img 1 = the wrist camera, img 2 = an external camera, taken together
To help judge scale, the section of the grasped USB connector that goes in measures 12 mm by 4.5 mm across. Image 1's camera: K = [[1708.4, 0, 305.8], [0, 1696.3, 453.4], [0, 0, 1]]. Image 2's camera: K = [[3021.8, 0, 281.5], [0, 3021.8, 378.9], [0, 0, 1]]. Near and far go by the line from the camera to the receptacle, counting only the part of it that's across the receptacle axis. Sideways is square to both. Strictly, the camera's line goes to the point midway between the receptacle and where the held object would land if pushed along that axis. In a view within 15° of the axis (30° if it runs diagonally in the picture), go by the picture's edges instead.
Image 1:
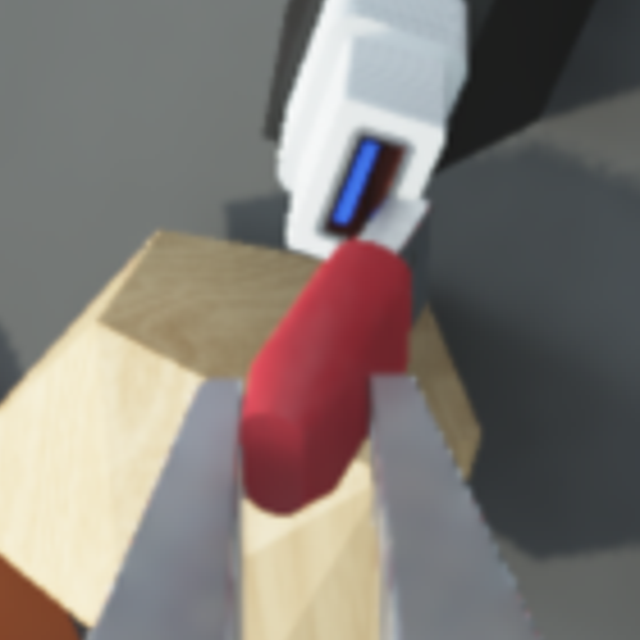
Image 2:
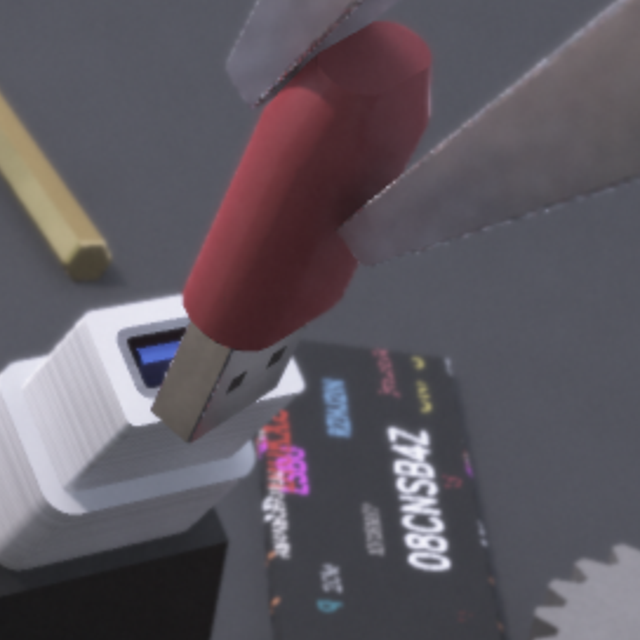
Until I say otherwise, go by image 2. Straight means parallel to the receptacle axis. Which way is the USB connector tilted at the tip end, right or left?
Right

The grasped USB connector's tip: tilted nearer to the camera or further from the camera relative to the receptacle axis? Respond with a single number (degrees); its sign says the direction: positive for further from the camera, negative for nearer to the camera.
-7

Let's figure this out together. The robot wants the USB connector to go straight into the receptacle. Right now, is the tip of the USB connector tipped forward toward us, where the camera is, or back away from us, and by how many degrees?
Forward toward us, 7 degrees.

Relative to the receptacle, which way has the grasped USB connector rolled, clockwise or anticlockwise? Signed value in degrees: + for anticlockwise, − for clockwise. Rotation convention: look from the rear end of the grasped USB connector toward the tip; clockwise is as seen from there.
18

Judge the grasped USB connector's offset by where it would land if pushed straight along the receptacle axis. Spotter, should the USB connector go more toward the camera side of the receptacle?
No

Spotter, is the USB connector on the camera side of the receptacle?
Yes
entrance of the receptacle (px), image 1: [363, 190]
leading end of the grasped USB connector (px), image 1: [407, 250]
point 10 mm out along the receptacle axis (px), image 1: [358, 248]
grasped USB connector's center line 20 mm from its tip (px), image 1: [341, 356]
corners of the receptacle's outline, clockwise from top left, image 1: [360, 132], [407, 147], [366, 245], [321, 231]
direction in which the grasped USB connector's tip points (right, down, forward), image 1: [0.34, -0.57, 0.75]
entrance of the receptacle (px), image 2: [196, 352]
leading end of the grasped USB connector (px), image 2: [213, 399]
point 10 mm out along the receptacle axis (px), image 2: [251, 296]
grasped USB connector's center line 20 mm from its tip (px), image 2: [295, 225]
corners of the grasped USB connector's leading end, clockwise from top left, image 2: [147, 411], [238, 354], [277, 388], [187, 446]
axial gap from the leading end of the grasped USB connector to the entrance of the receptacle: 3.6 mm
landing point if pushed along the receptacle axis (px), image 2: [193, 419]
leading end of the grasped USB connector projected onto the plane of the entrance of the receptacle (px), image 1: [408, 230]

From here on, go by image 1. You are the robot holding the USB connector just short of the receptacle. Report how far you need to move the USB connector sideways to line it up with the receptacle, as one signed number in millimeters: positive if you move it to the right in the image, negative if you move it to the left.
-4.8 mm

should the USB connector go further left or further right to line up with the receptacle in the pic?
further left
